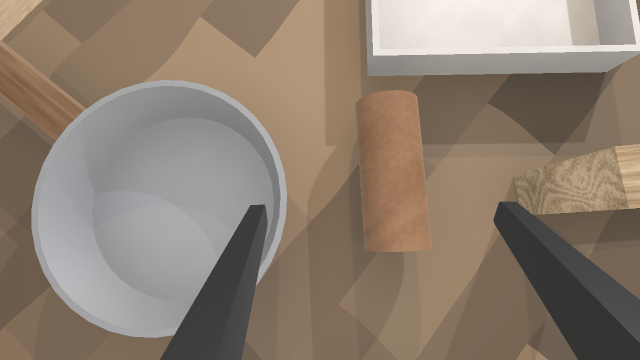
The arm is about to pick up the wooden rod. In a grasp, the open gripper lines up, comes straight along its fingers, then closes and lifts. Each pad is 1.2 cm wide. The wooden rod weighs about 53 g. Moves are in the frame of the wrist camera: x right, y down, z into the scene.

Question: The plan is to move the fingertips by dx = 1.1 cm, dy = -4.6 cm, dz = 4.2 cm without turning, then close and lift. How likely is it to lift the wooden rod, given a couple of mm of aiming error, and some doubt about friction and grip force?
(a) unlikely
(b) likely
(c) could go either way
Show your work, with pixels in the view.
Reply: Open fingertips: (298, 125) and (474, 121)
Their height above the table: 2.7 cm
Way in: clear.
The fingers overlap it by 1.7 cm from their tips.
Width at the pads: 3.3 cm
Once gripped, the pads press on it about 15° from head-on.
Weight: about 53 g
Center of mass: (391, 173)
The pads can hold that.
Answer: b

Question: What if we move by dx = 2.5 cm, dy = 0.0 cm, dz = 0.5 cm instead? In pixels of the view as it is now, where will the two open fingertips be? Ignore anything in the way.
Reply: (324, 212) and (547, 209)
